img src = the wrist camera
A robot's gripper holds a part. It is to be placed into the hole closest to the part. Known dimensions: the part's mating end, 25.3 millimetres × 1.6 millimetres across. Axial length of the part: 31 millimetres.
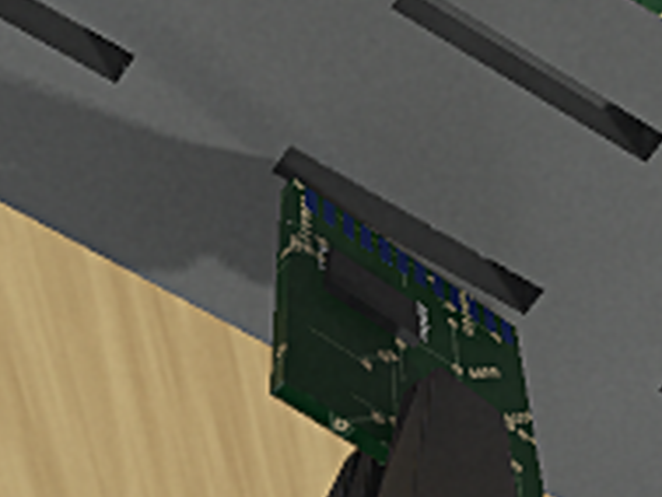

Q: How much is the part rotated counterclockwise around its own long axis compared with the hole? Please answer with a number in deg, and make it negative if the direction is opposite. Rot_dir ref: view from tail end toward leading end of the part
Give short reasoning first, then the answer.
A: Across its leading end, its midline runs from [287, 182] to [510, 332]
Matched to the hole, that would run from [278, 194] to [519, 321]
So it's rolled about 6° clockwise
Answer: -6

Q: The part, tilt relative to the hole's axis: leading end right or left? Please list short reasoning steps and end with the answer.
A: Leading end at [401, 259]
10 mm back along its center line: [405, 320]
If it were straight, that would be at [396, 322]
The difference has a component of 9.0 px right
At about 12.06 px/mm, that's 9.0 / 12.06 = 0.7 mm
Its tail end leans asin(0.7 / 10) = 4° that way, so its leading end points left
Answer: Left

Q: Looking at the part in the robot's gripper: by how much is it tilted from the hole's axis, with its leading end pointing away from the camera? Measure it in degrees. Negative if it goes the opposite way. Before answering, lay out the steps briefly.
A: Leading end at [401, 259]
10 mm back along its center line: [405, 320]
If it were straight, that would be at [396, 322]
The difference has a component of 2.4 px towards the camera
At about 10.25 px/mm, that's 2.4 / 10.25 = 0.2 mm
Its tail end leans asin(0.2 / 10) = 1° that way, so its leading end points away from the camera
Answer: 1

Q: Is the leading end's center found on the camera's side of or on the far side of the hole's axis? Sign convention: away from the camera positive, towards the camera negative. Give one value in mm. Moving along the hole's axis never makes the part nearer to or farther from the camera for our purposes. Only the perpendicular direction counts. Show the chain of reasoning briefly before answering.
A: Leading end at [401, 259], hole at [410, 232]
Gap along the axis ≈ 1.8 mm
Pushed straight in, it lands at [402, 249]
Its miss has a component of 17.5 px away from the camera
Scale that way ≈ 9.75 px/mm
Offset = 17.5 / 9.75 = 1.8 mm
Answer: 1.8

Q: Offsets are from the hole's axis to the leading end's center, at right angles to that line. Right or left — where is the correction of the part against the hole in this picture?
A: Right

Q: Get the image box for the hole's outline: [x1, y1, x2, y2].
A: [270, 144, 544, 315]

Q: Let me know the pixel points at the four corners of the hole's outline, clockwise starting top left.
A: [290, 144], [544, 290], [524, 315], [270, 171]

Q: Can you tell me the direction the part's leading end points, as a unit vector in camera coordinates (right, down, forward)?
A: [-0.17, -0.34, 0.93]

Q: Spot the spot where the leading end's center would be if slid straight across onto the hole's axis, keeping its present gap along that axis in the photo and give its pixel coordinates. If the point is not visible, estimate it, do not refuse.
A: [410, 242]

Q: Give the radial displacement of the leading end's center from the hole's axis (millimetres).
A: 1.9 mm

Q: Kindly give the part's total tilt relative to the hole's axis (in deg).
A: 4 degrees
